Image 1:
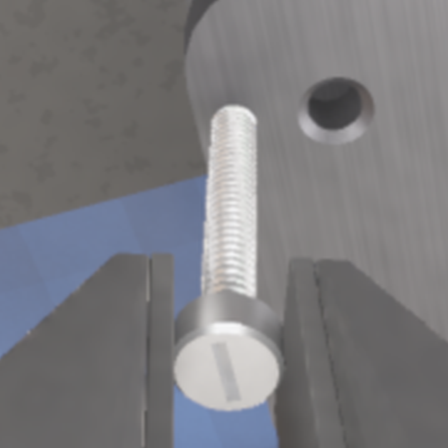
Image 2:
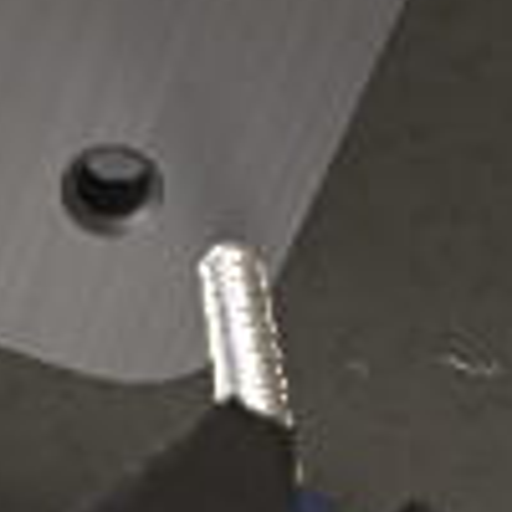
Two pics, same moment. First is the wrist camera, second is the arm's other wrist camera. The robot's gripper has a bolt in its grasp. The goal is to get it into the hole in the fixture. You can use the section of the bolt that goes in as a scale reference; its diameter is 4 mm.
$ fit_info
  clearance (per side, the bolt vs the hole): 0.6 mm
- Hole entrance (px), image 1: (336, 111)
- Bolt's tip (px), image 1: (233, 123)
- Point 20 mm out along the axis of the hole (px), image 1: (370, 241)
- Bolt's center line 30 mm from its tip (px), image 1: (226, 358)
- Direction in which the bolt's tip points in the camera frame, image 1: [0.06, -0.48, 0.87]
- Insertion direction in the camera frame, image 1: [0.00, -0.46, 0.89]
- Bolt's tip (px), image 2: (232, 265)
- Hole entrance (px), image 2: (112, 191)
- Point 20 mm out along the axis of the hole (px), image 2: (90, 359)
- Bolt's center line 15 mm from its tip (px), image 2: (252, 396)
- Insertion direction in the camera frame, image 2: [0.01, -0.47, 0.88]
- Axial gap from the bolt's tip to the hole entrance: 1.4 mm
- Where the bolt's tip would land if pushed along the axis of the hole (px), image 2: (231, 255)
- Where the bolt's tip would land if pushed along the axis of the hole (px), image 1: (233, 115)

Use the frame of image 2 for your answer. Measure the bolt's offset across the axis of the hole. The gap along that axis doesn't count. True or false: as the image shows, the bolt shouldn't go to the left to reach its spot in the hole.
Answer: False

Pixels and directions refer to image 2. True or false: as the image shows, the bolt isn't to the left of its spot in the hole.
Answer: True

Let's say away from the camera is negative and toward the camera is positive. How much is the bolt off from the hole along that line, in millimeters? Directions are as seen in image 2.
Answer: -4.4 mm

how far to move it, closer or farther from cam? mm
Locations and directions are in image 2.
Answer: closer, 4.4 mm
